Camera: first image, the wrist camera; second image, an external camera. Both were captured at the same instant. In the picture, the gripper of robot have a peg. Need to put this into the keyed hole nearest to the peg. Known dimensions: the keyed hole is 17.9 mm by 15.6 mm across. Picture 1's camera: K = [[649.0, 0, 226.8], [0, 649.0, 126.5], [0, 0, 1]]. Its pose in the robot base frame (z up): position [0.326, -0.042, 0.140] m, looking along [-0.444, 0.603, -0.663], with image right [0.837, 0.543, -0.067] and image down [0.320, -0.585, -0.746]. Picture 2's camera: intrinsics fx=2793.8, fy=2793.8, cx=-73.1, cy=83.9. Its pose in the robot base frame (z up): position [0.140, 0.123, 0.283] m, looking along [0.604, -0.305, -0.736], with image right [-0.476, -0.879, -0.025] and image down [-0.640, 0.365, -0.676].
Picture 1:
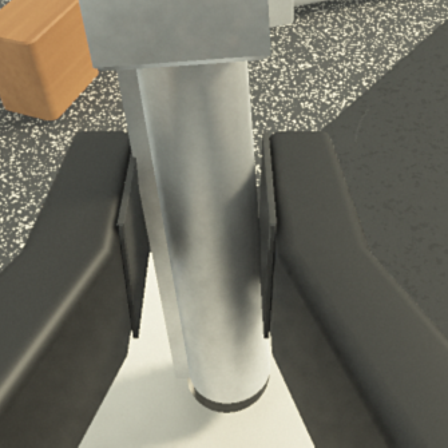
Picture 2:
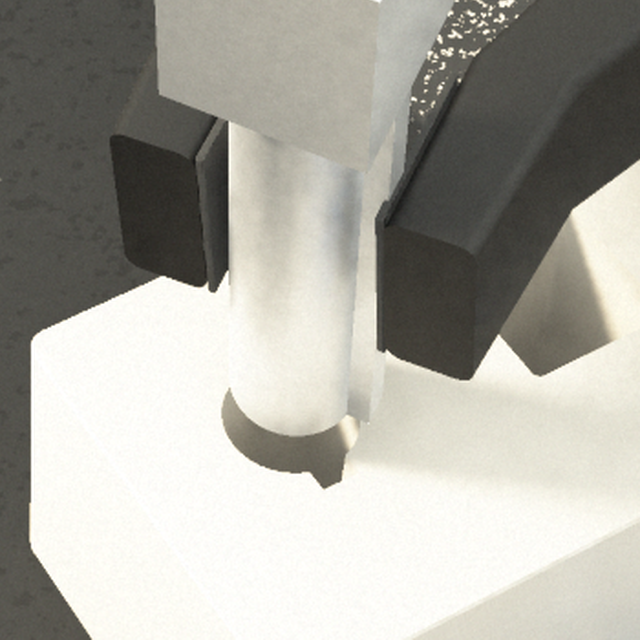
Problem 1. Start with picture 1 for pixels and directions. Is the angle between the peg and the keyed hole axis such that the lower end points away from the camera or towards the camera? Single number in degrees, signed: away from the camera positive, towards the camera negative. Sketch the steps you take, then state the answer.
If it were straight, the peg would be seen about 28° from end-on
It's seen about 38° from end-on
Its top leans 38 - 28 = 10° away from the camera, so its lower end points towards the camera
=> -10

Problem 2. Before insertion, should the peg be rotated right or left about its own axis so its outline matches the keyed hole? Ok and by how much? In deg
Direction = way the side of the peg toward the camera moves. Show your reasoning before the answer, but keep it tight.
Across its lower end, its midline runs from (183, 369) to (276, 365)
Matched to the keyed hole, that would run from (192, 348) to (270, 387)
So it's rolled about 33° right
=> Left, 33°

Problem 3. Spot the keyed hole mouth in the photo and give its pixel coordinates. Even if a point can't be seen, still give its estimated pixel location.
(228, 371)

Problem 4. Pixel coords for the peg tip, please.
(229, 367)

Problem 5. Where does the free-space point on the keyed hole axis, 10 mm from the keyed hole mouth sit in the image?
(224, 343)

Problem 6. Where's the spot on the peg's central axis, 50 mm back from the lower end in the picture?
(200, 133)

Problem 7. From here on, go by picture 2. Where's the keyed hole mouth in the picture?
(290, 416)

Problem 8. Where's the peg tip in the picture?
(295, 376)

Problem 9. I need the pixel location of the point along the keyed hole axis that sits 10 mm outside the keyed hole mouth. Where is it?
(297, 362)

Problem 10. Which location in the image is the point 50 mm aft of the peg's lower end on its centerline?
(303, 140)

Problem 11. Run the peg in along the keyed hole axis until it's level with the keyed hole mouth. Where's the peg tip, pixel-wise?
(291, 402)

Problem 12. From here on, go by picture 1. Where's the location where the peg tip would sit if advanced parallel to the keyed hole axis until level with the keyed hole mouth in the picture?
(231, 380)
